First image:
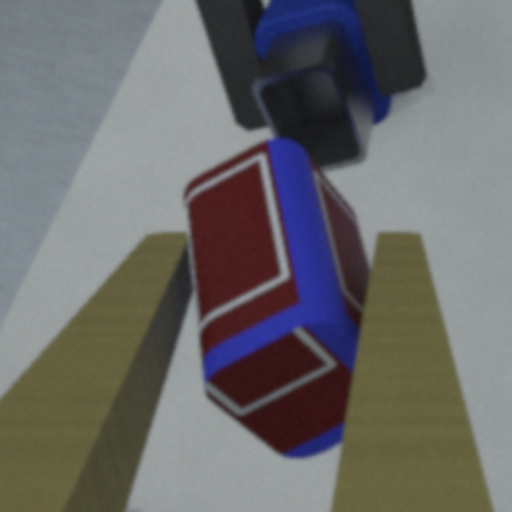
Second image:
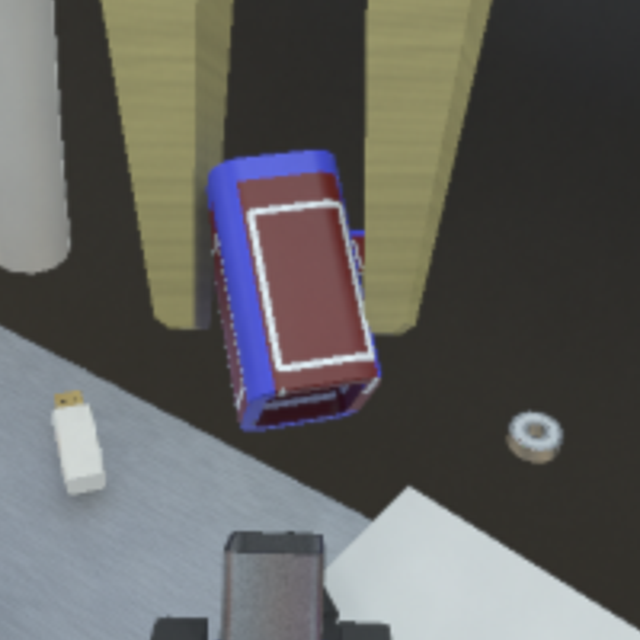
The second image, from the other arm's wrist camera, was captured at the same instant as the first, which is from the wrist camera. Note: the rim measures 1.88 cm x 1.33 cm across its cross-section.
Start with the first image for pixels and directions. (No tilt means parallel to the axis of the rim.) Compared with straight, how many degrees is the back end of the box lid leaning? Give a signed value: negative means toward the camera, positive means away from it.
+4.3°

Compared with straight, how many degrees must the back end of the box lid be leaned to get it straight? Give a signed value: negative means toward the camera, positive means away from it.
-4.3°

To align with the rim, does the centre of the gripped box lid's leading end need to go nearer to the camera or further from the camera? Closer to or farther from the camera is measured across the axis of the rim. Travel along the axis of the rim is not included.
nearer

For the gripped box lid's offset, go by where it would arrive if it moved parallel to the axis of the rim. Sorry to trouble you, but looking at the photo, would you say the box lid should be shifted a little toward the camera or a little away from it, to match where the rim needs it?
toward

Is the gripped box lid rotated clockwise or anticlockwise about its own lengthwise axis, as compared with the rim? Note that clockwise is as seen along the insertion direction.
anticlockwise

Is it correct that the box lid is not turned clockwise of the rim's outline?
Yes

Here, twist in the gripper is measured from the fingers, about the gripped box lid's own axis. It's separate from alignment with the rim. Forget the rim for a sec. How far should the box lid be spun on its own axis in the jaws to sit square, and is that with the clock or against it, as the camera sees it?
23.4 degrees with the clock

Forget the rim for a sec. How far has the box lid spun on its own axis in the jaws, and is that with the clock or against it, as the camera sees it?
23.4 degrees against the clock

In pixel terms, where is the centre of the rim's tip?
(310, 122)

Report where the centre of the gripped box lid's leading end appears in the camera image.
(273, 207)

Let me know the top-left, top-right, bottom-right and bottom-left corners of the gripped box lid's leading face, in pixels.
(169, 188), (285, 126), (366, 224), (261, 279)

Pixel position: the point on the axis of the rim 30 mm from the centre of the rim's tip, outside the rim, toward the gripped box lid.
(279, 237)

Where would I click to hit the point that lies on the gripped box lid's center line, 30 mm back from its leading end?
(305, 372)

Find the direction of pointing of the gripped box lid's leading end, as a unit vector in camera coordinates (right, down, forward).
[-0.28, -0.64, 0.71]

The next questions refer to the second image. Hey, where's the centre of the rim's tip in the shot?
(275, 542)

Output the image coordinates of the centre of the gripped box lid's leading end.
(308, 406)

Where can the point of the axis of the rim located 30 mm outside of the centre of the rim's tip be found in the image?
(283, 323)

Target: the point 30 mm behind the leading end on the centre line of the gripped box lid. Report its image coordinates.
(270, 209)

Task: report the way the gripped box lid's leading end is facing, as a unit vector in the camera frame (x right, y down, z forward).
[0.19, 0.94, -0.29]

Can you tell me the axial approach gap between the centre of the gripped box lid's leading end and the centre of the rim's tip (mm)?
19 mm

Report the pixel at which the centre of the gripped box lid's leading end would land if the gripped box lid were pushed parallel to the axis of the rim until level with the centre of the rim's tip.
(304, 540)

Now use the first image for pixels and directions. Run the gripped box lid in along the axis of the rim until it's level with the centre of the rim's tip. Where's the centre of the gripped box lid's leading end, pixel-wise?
(292, 140)

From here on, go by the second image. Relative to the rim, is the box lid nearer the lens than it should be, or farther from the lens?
Farther

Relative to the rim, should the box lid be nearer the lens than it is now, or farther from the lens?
Nearer
